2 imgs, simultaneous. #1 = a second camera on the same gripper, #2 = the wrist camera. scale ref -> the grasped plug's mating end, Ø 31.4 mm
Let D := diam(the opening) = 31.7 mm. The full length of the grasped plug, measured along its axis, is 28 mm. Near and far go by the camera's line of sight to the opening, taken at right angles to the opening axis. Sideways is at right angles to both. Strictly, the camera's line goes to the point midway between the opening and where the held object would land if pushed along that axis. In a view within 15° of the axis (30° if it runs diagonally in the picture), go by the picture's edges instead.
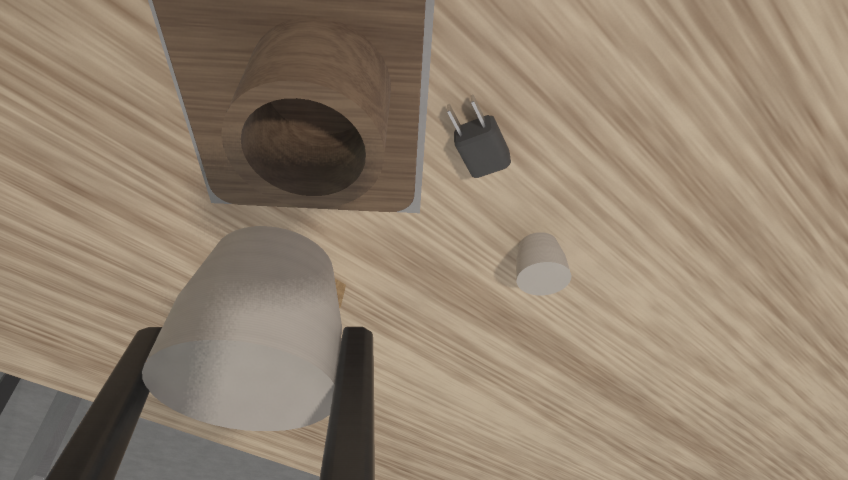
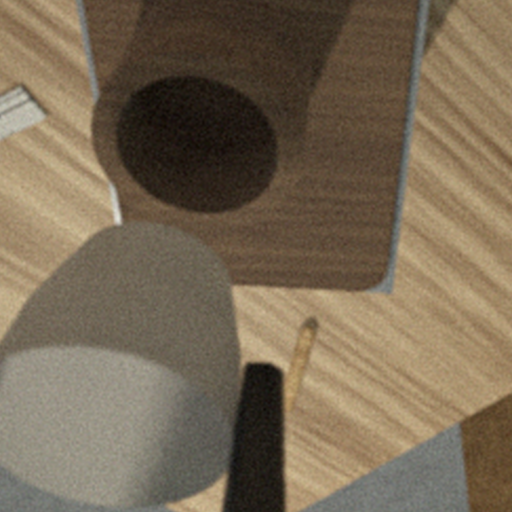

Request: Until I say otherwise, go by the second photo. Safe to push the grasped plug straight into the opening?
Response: Yes. It's lined up and straight, so guide it straight in.
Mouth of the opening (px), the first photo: [304, 151]
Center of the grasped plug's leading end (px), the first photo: [274, 266]
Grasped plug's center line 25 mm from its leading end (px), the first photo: [247, 374]
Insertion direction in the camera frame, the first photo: [0.02, -0.73, 0.68]
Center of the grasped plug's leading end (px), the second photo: [153, 283]
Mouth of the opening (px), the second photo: [197, 149]
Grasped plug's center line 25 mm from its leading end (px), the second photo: [109, 415]
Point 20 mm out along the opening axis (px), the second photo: [176, 212]
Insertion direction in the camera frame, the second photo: [0.02, -0.63, 0.78]
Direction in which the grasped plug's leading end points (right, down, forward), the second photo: [0.03, -0.63, 0.78]
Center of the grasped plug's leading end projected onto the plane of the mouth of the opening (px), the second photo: [197, 149]
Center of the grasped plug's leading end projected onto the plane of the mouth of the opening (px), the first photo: [304, 151]
